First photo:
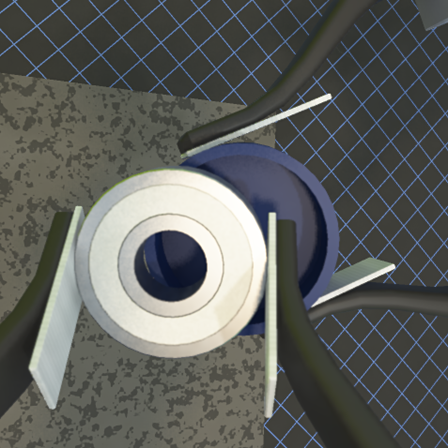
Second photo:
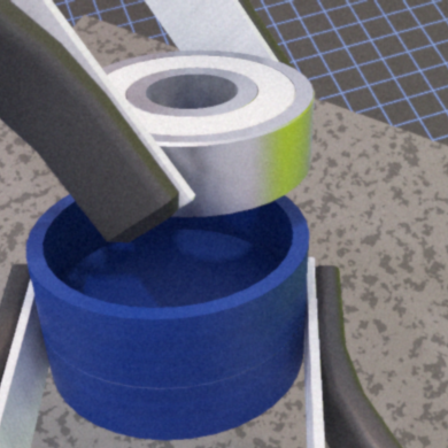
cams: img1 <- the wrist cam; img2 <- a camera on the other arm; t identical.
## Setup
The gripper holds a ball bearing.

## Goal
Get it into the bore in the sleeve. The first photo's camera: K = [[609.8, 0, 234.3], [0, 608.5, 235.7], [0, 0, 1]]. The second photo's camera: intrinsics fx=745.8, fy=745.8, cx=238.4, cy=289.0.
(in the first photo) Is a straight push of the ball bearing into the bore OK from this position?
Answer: No. Move the ball bearing 13.8 mm right and 1.8 mm up in the image. Then push it straight in.
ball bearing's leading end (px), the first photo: [177, 255]
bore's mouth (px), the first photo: [241, 242]
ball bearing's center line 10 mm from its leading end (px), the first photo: [171, 264]
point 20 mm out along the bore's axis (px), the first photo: [239, 259]
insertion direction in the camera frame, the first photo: [0.02, -0.16, 0.99]
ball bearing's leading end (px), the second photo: [195, 157]
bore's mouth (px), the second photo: [169, 232]
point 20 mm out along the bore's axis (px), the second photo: [159, 112]
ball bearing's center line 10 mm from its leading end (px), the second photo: [192, 100]
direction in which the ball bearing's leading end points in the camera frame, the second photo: [0.01, 0.80, 0.59]
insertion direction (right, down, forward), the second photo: [0.01, 0.81, 0.59]
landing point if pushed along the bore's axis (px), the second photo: [197, 190]
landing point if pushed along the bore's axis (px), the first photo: [180, 249]

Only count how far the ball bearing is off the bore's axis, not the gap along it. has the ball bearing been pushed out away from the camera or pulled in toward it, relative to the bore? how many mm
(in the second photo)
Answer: pushed out away from the camera, 12.9 mm

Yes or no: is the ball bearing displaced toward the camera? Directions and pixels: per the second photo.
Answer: No

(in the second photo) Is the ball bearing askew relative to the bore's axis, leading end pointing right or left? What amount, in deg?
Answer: 0°
